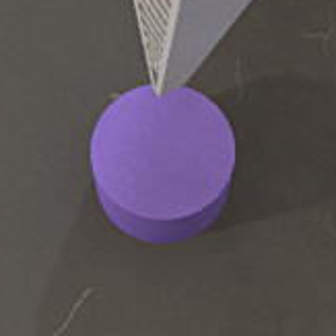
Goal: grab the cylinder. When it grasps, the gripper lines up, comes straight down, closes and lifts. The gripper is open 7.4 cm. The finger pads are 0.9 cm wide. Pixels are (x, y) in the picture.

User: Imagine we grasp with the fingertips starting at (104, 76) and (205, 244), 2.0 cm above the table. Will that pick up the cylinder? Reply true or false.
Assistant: true
